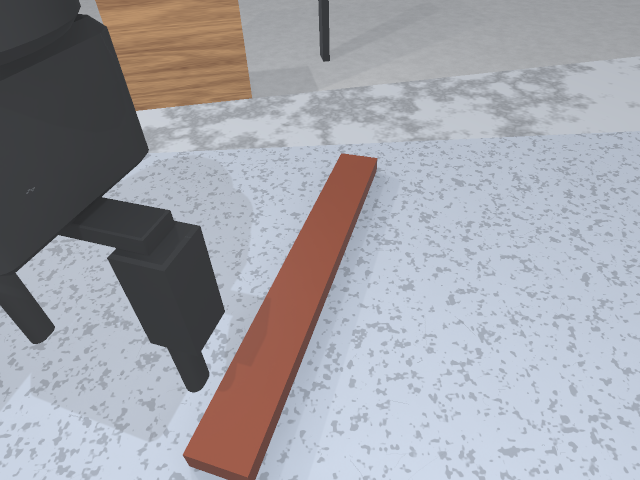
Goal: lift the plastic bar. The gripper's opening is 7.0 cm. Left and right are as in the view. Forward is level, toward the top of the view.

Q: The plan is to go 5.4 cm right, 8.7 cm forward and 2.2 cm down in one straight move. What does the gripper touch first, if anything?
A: Nothing
